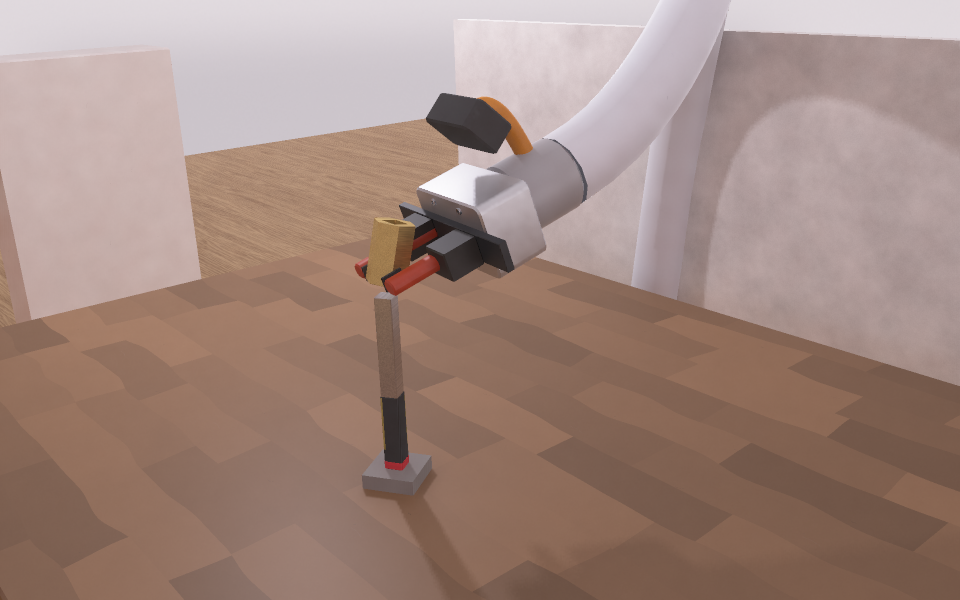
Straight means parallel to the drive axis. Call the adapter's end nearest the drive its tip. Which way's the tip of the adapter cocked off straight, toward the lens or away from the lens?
Toward
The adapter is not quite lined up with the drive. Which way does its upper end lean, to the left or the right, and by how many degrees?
To the right, 12°
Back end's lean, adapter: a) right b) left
a
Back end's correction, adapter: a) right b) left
b
